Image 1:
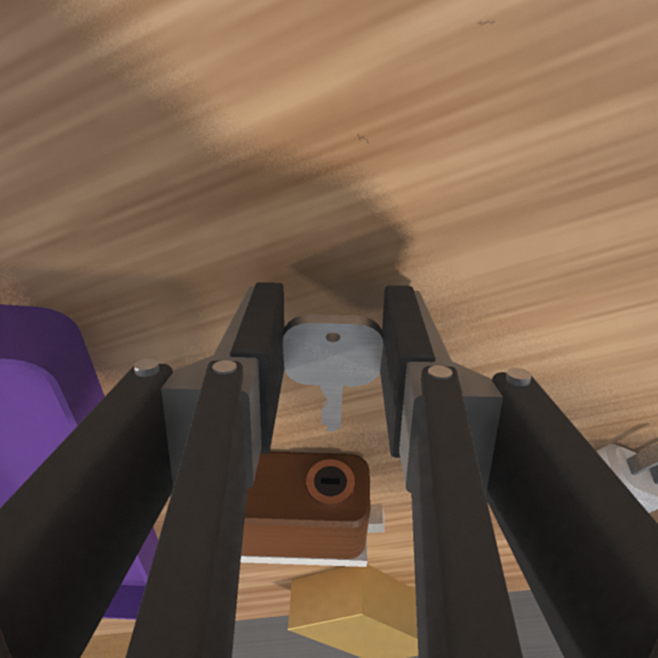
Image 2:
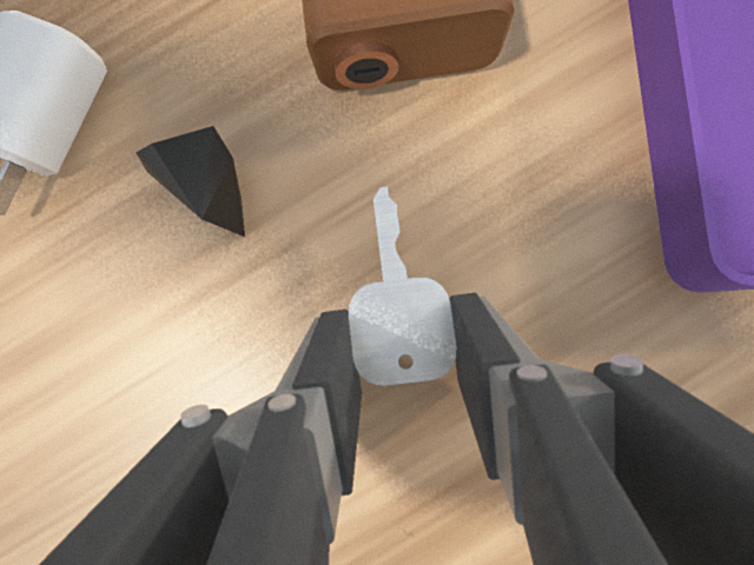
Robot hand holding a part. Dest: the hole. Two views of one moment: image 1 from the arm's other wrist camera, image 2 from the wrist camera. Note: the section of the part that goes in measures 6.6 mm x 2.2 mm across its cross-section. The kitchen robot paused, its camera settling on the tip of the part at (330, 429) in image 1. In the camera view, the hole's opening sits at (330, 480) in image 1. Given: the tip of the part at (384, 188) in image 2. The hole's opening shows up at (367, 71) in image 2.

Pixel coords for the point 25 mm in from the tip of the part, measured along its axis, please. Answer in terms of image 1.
(331, 384)
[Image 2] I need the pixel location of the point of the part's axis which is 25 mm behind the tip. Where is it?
(395, 276)
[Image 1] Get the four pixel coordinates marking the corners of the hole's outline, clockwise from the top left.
(321, 477), (340, 477), (340, 484), (320, 484)
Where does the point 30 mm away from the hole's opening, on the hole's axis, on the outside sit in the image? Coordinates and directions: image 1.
(331, 438)
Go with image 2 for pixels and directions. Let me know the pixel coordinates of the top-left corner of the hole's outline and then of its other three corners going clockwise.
(354, 70), (379, 66), (379, 72), (355, 76)
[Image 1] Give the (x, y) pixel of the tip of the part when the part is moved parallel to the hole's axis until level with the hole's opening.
(329, 479)
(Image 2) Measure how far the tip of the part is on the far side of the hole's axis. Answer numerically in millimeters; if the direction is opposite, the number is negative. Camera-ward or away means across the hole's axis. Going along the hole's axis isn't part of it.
0
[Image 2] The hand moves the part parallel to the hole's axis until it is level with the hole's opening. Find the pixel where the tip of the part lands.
(368, 72)
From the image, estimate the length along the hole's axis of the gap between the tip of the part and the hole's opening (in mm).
35
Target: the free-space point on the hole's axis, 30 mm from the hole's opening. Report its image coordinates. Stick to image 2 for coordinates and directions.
(379, 171)
